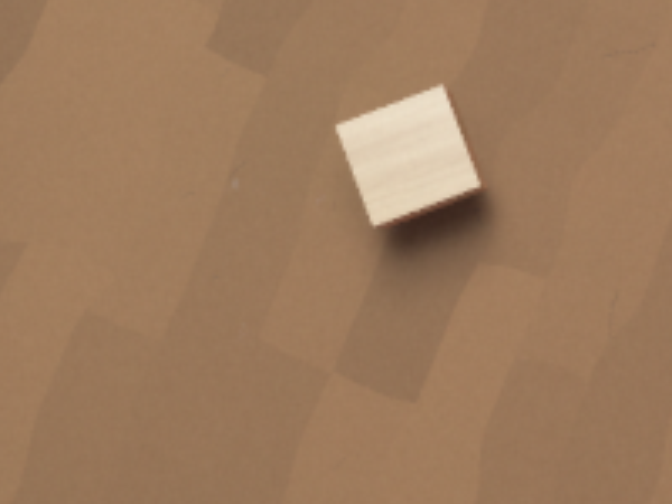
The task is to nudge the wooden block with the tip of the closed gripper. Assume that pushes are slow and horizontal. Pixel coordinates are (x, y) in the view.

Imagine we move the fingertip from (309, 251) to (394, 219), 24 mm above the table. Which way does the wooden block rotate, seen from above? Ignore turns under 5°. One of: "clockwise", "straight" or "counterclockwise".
counterclockwise

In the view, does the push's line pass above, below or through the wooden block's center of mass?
Below it

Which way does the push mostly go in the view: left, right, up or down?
right
